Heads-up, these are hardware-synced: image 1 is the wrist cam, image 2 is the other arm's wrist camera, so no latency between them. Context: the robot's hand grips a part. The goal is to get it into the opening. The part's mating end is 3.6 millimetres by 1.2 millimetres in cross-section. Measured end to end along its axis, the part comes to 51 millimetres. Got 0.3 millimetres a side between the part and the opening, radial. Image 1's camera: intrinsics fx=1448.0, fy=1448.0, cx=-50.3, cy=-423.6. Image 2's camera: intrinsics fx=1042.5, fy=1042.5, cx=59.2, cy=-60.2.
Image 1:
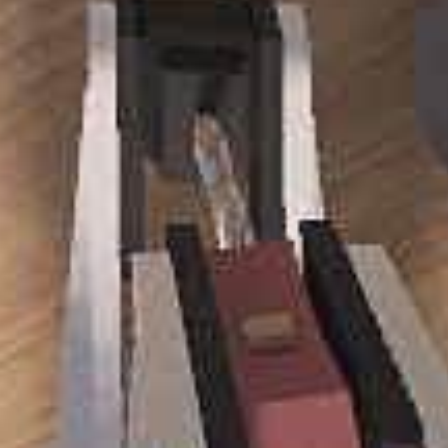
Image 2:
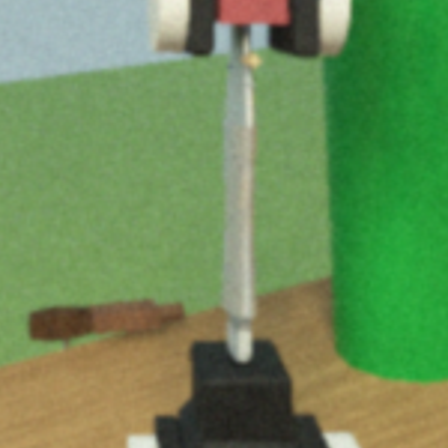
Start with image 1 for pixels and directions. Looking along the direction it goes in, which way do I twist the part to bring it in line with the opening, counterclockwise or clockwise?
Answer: Twist it 10° clockwise.
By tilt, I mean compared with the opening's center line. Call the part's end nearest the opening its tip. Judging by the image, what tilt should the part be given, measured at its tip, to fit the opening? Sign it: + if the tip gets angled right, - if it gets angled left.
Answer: 3°
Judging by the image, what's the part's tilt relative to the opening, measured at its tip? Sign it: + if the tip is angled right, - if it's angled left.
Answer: -3°
